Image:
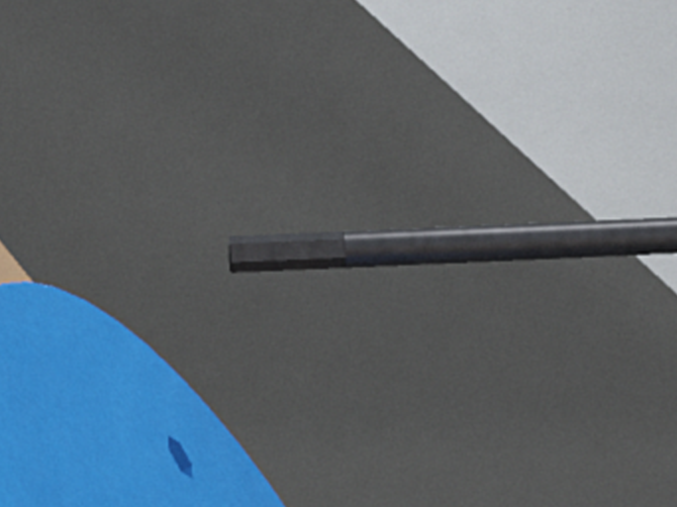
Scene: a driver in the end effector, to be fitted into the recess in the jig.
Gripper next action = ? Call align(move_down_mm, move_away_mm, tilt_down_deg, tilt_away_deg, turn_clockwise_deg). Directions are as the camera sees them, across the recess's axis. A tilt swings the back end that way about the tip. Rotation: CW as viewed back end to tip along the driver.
align(12.5, -25.3, -27, -16, -6)
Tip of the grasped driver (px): (228, 254)
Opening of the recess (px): (180, 457)
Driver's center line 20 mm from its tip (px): (459, 244)
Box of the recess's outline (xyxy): [168, 436, 192, 478]
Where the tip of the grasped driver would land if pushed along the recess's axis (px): (182, 281)
